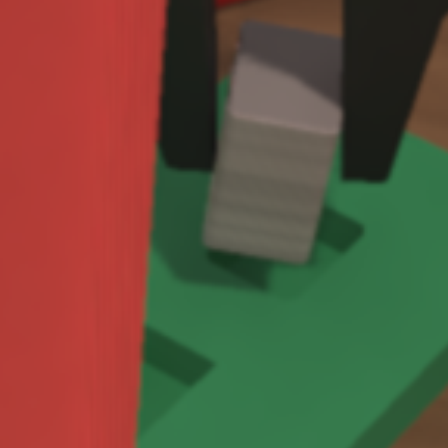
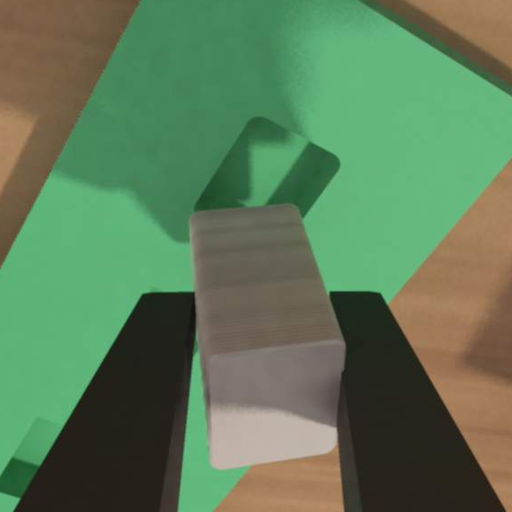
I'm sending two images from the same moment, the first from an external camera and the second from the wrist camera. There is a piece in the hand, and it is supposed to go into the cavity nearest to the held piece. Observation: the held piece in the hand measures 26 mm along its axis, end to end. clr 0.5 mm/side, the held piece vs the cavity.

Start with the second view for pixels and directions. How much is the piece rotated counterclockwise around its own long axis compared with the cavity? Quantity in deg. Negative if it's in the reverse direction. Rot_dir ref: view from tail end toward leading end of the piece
31
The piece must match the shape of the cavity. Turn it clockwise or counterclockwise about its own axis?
clockwise
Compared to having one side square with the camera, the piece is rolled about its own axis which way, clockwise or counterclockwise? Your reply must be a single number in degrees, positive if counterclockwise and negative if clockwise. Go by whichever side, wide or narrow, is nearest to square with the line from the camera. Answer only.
-9
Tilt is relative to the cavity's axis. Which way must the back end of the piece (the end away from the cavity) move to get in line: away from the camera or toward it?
Toward it
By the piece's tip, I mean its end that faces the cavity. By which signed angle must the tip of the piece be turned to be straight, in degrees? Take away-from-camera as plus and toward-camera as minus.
+3°
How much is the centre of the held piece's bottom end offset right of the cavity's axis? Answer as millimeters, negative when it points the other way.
-3.5
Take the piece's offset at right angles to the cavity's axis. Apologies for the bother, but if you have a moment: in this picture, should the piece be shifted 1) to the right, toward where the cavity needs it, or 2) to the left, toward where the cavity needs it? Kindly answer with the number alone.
1
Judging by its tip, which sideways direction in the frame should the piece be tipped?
Right
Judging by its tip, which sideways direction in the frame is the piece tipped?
Left
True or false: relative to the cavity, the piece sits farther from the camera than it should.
True
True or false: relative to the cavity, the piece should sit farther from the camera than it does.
False
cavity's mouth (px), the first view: x=286, y=242
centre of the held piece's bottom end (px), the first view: x=261, y=208
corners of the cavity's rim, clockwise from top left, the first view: x=200, y=256, x=281, y=182, x=370, y=228, x=290, y=304
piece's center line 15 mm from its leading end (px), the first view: x=277, y=132
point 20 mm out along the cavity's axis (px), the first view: x=290, y=137
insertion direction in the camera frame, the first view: [-0.06, 0.69, 0.72]
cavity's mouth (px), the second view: x=266, y=187
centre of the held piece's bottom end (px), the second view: x=244, y=260
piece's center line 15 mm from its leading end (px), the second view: x=260, y=337
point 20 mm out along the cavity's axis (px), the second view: x=271, y=267
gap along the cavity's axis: 11.3 mm
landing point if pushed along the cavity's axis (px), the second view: x=244, y=217
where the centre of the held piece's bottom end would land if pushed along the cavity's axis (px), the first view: x=259, y=265
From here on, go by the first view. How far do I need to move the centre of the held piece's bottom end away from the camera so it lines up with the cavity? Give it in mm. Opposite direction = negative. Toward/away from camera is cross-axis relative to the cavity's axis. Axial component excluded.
5.1
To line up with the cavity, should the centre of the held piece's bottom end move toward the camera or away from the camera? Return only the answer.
away
